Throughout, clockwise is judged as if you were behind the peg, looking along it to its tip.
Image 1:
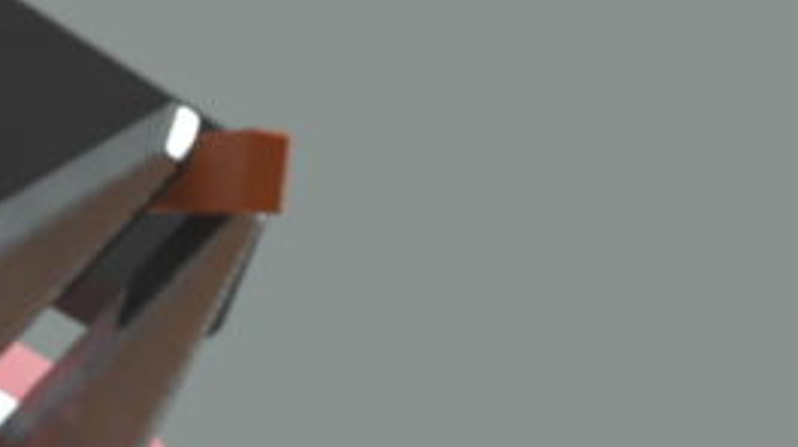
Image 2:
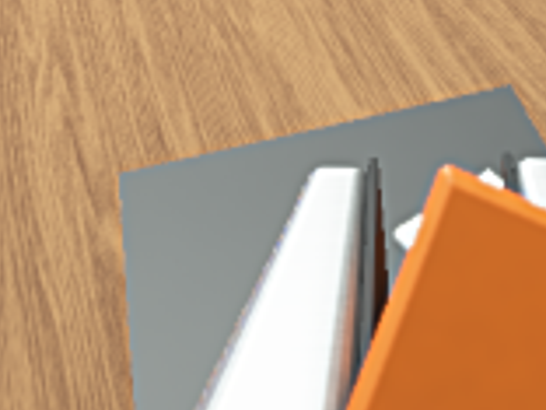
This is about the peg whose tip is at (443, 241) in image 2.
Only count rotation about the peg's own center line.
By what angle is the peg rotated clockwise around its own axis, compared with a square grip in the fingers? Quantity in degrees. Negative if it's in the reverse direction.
25
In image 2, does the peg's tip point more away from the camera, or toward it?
away
